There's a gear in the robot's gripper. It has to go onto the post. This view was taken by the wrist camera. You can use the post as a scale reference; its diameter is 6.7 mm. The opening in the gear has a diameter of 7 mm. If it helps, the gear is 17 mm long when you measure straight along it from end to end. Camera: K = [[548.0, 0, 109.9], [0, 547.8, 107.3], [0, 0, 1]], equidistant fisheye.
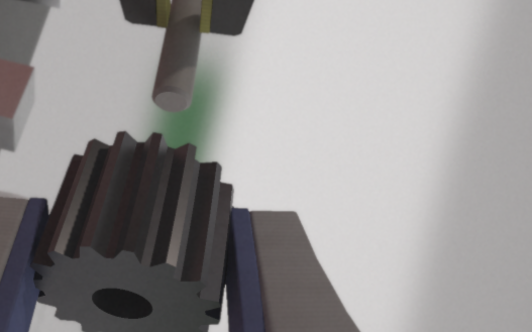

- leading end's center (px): (149, 193)
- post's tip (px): (170, 102)
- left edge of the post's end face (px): (155, 99)
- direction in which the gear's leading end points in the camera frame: [0.23, -0.65, 0.73]
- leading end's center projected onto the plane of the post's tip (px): (173, 68)
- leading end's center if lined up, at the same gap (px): (148, 220)
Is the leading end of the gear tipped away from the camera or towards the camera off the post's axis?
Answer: away
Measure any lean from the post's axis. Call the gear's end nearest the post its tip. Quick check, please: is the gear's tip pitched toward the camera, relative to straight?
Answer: No
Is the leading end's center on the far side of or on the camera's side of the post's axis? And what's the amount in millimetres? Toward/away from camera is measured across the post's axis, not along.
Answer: camera's side, 8.3 mm
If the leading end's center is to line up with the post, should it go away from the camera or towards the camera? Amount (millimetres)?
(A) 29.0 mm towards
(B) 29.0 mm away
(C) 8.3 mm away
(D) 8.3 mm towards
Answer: C
